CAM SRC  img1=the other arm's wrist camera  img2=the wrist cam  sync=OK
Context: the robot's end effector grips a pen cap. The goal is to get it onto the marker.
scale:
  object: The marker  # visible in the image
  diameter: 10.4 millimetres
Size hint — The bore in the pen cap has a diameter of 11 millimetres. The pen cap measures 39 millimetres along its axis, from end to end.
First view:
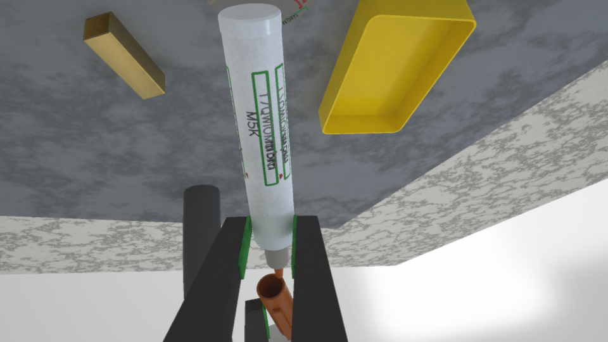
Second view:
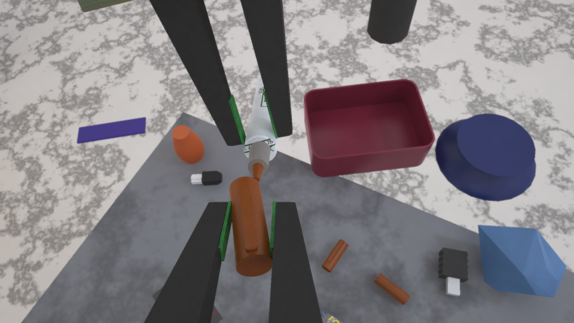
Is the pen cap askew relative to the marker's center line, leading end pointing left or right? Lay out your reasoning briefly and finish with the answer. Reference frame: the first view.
Leading end at [270, 286]
30 mm back along its center line: [286, 315]
If it were straight, that would be at [275, 324]
The difference has a component of 11.4 px right
At about 2.06 px/mm, that's 11.4 / 2.06 = 5.5 mm
Its back end leans asin(5.5 / 30) = 11° that way, so its leading end points left
Answer: Left
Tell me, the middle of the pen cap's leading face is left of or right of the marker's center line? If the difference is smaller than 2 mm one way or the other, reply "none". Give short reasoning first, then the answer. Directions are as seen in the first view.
Leading end at [270, 286], marker at [279, 275]
Gap along the axis ≈ 5.7 mm
Pushed straight on, it lands at [269, 278]
Its miss has a component of 10.4 px left
Scale that way ≈ 2.33 px/mm
Offset = 10.4 / 2.33 = 4.5 mm
Answer: Left
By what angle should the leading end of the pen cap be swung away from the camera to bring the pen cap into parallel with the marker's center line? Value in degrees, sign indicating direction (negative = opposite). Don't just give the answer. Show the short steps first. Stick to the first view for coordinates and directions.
Leading end at [270, 286]
30 mm back along its center line: [286, 315]
If it were straight, that would be at [275, 324]
The difference has a component of 6.3 px farther from the camera
At about 1.84 px/mm, that's 6.3 / 1.84 = 3.4 mm
Its back end leans asin(3.4 / 30) = 7° that way, so its leading end points closer to the camera
Answer: 7
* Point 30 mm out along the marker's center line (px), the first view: [284, 315]
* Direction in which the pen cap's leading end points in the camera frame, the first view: [-0.20, -0.69, -0.70]
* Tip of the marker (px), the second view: [256, 180]
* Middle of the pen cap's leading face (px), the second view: [244, 187]
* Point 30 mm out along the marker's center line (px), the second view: [249, 228]
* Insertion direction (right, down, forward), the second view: [0.01, -0.56, 0.83]
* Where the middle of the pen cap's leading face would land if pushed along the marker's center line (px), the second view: [245, 179]
